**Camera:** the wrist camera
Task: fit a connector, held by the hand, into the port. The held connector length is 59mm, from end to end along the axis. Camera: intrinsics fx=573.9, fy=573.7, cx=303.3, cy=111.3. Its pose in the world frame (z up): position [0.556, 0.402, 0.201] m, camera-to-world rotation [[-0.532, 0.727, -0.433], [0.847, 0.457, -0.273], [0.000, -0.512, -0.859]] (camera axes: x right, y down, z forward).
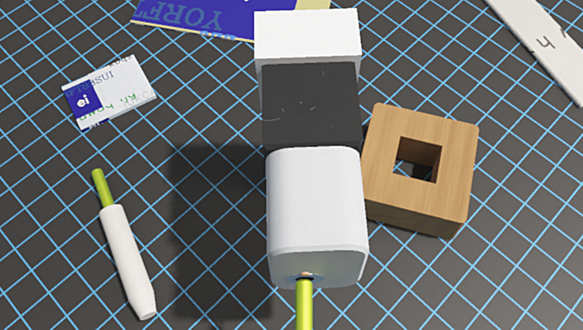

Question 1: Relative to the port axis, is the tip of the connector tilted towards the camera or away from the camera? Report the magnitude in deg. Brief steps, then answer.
Tip at x=303, y=280
10 mm back along its center line: x=303, y=325
If it were straight, that would be at x=305, y=325
The difference has a component of 0.2 px away from the camera
At about 0.85 px/mm, that's 0.2 / 0.85 = 0.2 mm
Its tail end leans asin(0.2 / 10) = 1° that way, so its tip points towards the camera
Answer: 1° towards

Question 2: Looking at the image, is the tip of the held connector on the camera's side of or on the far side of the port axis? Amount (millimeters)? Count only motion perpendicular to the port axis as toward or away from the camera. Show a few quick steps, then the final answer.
Tip at x=303, y=280, port at x=304, y=279
Gap along the axis ≈ 1.2 mm
Pushed straight in, it lands at x=303, y=275
Its miss has a component of 3.6 px towards the camera
Scale that way ≈ 1.1 px/mm
Offset = 3.6 / 1.1 = 3.3 mm
Answer: 3.3 mm to the camera's side

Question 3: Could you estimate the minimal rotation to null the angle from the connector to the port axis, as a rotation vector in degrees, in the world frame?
[1, -1, 2]

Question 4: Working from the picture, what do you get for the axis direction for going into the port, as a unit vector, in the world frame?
[-0.82, -0.57, 0.00]

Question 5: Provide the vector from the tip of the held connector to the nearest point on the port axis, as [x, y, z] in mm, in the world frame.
[-0.2, 0.2, -3.2]

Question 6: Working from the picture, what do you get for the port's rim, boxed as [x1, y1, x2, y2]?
[295, 276, 314, 281]

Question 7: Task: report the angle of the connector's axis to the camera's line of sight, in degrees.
77

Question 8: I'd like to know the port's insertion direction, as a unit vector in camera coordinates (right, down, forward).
[-0.04, -0.86, 0.51]

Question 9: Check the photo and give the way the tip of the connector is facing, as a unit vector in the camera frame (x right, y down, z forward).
[0.00, -0.87, 0.50]
